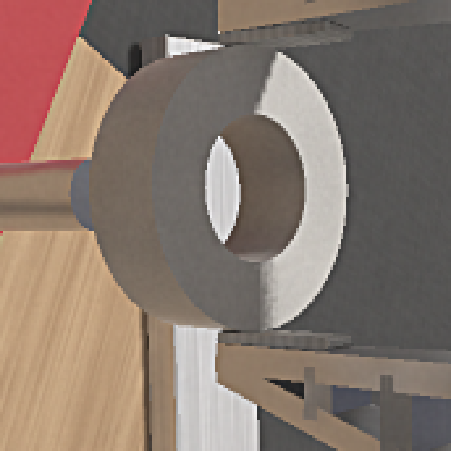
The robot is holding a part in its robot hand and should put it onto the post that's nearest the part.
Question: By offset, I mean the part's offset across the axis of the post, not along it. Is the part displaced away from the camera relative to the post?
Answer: No
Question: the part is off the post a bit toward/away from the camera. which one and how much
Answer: toward, 2.0 mm
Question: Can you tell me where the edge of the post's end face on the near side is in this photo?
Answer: (70,195)
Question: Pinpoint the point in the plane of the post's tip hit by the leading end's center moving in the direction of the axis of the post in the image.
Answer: (84,194)
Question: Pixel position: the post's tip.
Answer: (94,194)
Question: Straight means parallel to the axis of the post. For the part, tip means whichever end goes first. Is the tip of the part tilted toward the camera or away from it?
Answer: away
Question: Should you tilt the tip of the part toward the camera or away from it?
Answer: toward
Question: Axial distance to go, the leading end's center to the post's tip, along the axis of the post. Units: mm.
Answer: 17.8 mm
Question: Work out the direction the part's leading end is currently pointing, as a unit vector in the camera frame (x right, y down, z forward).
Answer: [-0.66, 0.00, 0.76]
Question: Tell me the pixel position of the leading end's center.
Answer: (191,190)
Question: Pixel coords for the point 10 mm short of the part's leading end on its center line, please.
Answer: (251,188)
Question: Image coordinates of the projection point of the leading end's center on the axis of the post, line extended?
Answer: (201,191)
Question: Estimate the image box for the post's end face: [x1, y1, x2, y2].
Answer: [70, 158, 117, 230]
